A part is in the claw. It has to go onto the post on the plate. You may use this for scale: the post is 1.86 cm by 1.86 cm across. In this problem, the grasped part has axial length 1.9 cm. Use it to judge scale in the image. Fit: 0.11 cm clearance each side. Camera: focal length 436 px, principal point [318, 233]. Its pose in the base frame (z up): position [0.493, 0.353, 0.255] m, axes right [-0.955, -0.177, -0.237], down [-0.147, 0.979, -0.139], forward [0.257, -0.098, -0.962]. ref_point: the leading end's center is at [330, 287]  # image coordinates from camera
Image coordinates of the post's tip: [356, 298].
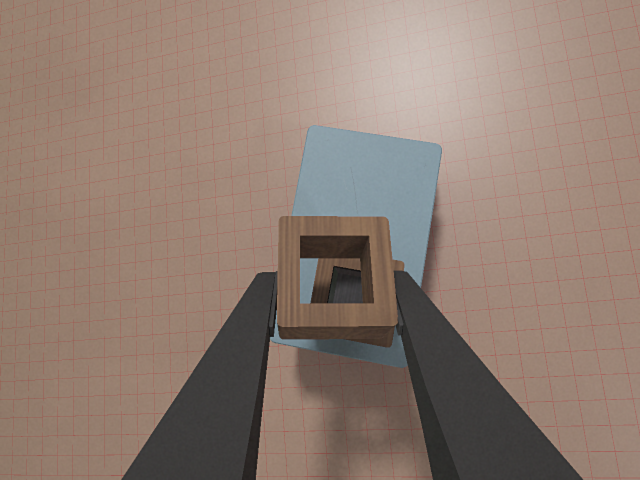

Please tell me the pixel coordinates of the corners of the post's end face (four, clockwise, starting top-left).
[338, 272], [381, 280], [374, 324], [330, 316]
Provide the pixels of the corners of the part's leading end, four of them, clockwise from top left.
[280, 240], [377, 241], [385, 338], [278, 339]
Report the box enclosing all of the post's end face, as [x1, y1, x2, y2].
[330, 272, 381, 324]
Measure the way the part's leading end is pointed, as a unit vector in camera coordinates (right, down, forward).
[-0.05, 0.41, 0.91]
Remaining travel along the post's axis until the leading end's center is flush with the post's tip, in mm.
Unclear from nearly end-on: roughly 0 to 14 mm. A look from the side would help.
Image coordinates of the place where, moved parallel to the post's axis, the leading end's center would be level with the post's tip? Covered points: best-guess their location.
[331, 287]
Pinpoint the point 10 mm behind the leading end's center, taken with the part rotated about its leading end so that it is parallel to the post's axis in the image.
[329, 288]
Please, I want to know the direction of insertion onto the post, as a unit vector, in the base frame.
[0.17, 0.00, -0.99]
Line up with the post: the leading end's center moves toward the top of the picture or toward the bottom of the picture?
down
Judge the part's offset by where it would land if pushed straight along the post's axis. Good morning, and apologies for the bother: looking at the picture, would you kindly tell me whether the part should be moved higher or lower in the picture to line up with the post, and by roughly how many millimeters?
Lower, by 3.7 mm
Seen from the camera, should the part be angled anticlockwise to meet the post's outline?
No
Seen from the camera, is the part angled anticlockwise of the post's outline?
Yes
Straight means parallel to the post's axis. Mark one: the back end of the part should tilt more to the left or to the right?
left
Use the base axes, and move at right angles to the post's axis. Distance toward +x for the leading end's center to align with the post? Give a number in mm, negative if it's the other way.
-8.8
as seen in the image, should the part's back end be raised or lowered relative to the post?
it should be lowered.
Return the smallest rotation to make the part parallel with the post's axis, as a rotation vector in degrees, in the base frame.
[-18, 4, -3]
